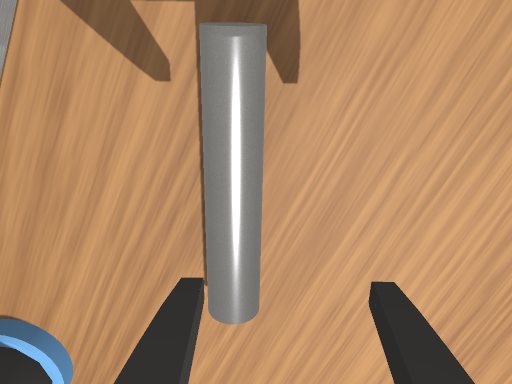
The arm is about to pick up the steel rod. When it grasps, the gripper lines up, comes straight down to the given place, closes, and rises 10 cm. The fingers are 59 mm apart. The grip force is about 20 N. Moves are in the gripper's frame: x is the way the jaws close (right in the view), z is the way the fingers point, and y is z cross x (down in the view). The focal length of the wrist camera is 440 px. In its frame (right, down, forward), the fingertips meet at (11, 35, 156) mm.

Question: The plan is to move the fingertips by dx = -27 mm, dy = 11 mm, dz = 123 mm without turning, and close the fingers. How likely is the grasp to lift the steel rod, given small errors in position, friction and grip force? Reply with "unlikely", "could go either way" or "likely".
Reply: likely
